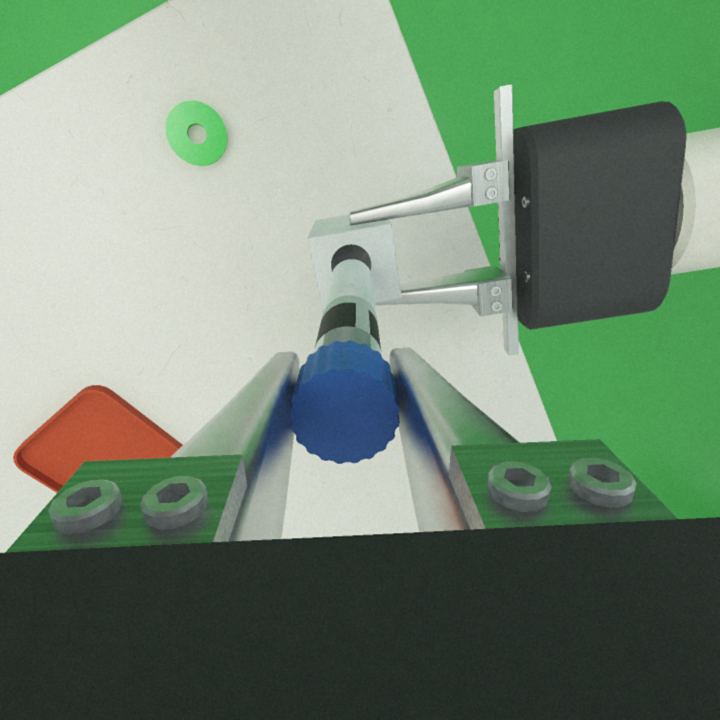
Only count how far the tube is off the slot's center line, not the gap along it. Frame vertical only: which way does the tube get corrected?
Toward the top

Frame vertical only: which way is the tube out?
Toward the bottom

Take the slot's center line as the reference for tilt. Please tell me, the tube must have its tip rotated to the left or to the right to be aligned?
To the left.

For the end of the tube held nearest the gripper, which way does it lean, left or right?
left

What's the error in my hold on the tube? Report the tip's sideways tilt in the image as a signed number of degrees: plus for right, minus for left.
2°
